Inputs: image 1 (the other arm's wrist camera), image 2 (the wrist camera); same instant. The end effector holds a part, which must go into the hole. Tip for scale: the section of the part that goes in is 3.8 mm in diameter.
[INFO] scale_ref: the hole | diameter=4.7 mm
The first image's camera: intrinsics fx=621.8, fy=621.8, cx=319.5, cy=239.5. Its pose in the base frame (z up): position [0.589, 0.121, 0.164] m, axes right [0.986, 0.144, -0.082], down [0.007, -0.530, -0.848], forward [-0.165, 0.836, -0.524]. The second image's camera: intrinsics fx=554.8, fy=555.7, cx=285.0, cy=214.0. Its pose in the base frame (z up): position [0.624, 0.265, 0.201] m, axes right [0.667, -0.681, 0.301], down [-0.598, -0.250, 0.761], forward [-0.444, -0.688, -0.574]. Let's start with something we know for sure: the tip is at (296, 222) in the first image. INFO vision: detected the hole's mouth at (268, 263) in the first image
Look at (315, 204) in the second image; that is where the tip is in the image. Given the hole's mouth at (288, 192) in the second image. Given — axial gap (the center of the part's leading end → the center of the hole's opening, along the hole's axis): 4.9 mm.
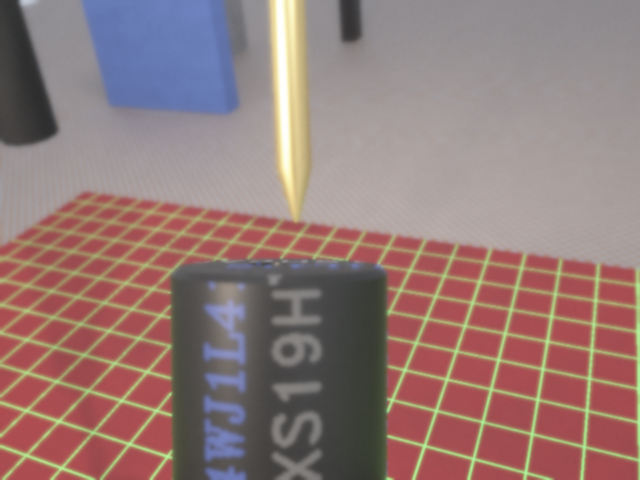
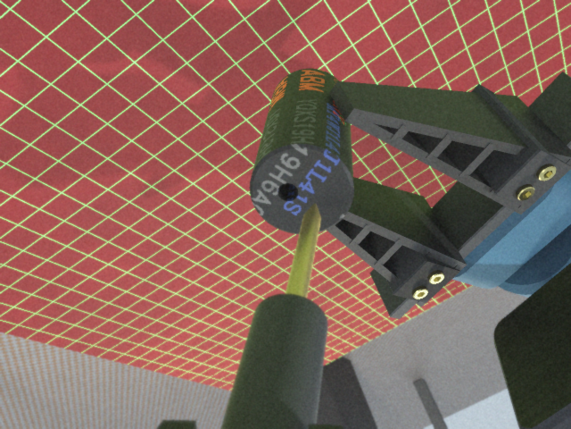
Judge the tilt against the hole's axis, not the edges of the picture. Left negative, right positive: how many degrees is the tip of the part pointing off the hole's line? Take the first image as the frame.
2°
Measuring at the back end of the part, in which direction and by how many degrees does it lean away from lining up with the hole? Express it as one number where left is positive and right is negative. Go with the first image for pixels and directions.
+2°
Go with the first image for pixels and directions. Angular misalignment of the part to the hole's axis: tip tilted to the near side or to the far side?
Near side
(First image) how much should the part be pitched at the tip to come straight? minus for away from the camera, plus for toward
-4°
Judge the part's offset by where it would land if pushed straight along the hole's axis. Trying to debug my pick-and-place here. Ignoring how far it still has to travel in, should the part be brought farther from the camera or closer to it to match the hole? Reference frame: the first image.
Farther
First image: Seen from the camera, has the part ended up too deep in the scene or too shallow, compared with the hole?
Too shallow
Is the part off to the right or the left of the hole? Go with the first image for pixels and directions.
It's off to the right.
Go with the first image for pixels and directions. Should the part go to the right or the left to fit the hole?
It should go to the left.
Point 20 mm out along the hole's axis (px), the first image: (267, 89)
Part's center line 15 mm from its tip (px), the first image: (290, 82)
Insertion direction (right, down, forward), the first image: [0.00, 1.00, 0.04]
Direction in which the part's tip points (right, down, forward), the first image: [0.04, 1.00, -0.02]
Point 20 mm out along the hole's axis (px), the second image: (280, 243)
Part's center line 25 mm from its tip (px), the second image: (300, 275)
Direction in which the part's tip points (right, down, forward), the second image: [0.15, -0.53, 0.83]
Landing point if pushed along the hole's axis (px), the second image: (315, 192)
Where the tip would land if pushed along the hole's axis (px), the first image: (296, 267)
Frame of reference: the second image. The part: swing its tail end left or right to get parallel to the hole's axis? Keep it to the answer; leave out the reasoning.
Right
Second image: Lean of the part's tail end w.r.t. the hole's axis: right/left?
Left
